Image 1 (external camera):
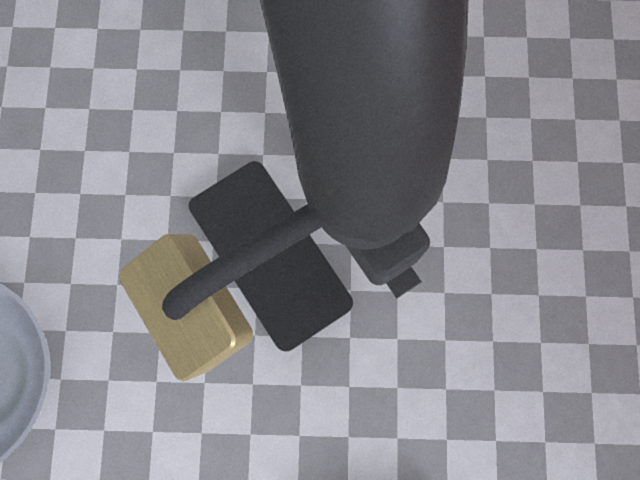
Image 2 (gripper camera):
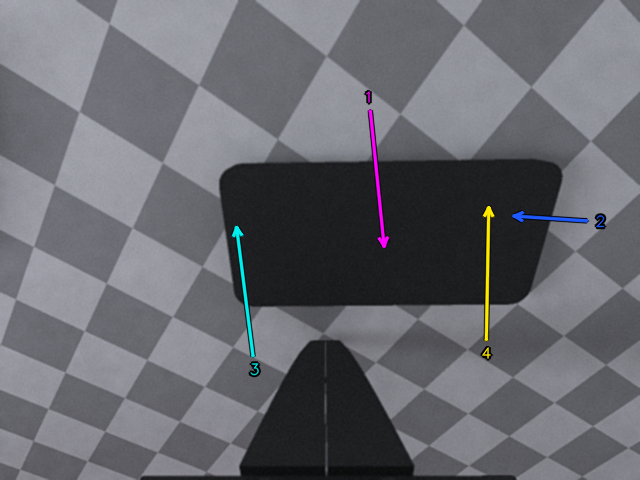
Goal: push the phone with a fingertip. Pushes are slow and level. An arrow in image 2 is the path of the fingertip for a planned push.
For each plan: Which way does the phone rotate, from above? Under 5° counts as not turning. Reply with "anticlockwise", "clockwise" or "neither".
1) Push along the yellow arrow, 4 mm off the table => anticlockwise
